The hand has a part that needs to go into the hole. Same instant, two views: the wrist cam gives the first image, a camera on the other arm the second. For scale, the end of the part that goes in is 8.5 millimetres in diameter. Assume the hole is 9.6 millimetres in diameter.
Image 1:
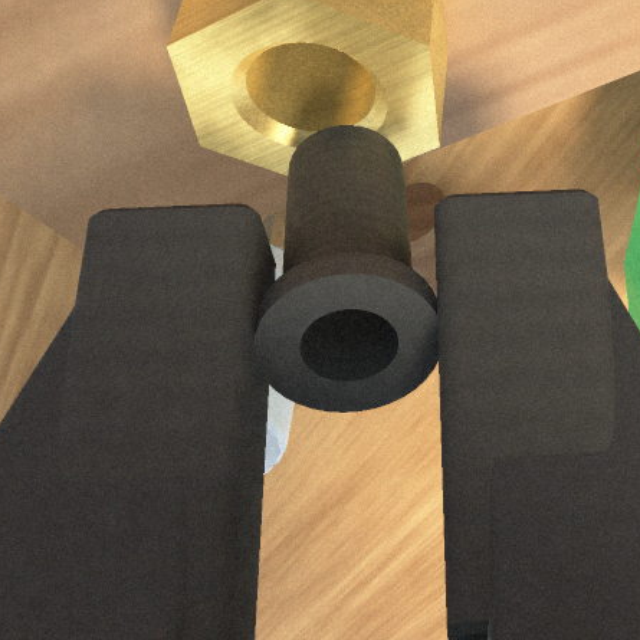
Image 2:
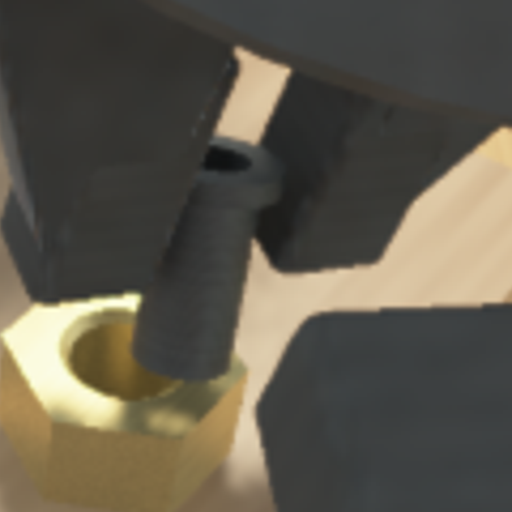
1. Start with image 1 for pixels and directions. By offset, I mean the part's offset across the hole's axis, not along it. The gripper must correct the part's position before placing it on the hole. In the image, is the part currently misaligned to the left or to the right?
To the right

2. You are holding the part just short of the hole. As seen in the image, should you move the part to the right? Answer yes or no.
No

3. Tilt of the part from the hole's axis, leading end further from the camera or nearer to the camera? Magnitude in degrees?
16° further

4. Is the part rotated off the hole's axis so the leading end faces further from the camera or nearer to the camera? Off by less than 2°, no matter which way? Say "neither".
further

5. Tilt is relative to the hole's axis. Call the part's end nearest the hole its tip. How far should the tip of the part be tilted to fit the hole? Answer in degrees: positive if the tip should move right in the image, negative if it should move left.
+5°

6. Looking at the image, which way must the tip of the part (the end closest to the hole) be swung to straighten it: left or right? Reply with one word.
right

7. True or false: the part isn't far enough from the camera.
False

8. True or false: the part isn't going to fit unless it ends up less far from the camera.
True

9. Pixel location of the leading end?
(346, 172)

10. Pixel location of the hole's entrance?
(309, 98)

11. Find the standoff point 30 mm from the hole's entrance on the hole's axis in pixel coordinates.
(229, 493)

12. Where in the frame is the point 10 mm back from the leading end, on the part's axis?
(347, 259)

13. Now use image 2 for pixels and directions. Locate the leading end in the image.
(180, 356)

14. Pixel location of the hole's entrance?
(124, 352)

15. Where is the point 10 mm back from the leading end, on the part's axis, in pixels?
(198, 250)

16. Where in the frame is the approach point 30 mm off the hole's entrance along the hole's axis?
(166, 74)

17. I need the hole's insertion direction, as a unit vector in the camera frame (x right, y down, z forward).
[0.00, 0.78, 0.63]

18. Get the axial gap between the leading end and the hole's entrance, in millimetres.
3.2

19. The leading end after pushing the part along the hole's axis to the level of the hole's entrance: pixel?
(175, 382)

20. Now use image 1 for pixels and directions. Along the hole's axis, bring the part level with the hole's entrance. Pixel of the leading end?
(351, 140)

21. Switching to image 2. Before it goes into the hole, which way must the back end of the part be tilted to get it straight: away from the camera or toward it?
The back end must be tilted 17° toward the camera.
